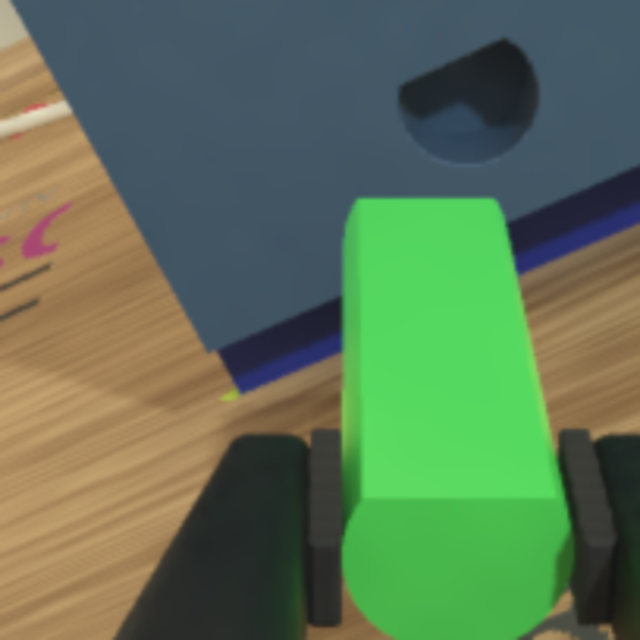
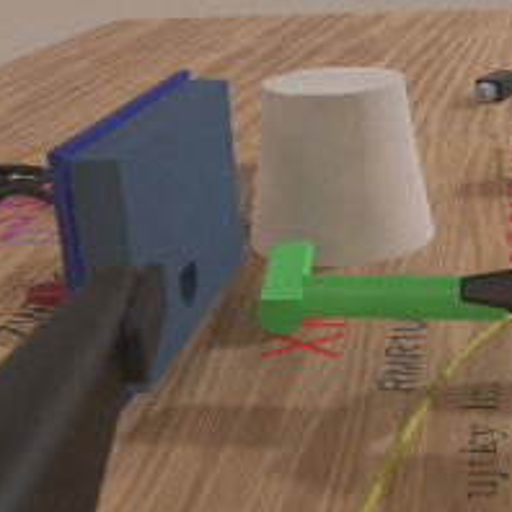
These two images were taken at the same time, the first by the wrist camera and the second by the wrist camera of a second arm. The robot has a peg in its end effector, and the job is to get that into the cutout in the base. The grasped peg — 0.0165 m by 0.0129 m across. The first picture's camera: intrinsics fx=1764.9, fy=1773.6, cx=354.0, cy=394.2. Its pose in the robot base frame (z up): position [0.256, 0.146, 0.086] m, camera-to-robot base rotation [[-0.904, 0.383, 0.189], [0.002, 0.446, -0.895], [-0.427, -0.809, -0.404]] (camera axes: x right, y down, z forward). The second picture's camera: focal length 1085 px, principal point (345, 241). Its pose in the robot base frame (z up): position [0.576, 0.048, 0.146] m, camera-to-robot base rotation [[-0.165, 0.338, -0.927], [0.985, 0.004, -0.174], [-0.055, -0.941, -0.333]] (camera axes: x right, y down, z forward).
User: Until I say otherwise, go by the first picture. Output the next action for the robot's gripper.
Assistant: Turn the peg 25 degrees anticlockwise, as seen from its back end. Move the peg 7.0 mm to the right and 1.6 mm toward the viewer. Then push it straight in.
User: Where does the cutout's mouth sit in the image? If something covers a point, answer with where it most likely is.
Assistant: (468, 98)
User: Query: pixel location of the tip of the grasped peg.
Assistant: (425, 241)
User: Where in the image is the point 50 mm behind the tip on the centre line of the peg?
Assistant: (450, 486)
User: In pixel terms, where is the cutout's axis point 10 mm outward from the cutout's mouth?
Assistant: (473, 124)
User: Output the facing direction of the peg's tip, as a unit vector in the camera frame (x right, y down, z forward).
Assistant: [0.00, -0.45, 0.89]
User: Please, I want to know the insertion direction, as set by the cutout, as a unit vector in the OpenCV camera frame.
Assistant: [0.00, -0.45, 0.89]
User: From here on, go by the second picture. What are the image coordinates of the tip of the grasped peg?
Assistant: (306, 290)
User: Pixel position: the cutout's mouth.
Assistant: (189, 281)
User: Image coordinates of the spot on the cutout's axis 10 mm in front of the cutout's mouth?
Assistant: (219, 281)
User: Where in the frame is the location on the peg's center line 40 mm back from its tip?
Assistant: (438, 292)
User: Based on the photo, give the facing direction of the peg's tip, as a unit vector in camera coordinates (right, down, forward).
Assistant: [-0.98, 0.00, 0.17]
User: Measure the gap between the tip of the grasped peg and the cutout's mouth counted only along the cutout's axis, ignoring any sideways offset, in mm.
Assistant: 39.4 mm
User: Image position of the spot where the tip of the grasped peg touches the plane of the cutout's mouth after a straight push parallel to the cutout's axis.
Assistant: (182, 289)
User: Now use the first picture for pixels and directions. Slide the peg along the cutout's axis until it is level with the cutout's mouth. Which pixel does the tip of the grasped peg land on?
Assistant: (412, 121)
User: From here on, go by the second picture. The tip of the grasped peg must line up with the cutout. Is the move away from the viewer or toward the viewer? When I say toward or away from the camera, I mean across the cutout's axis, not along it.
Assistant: Away
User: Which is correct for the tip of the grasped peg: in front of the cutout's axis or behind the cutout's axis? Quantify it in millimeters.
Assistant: In front, 6.8 mm
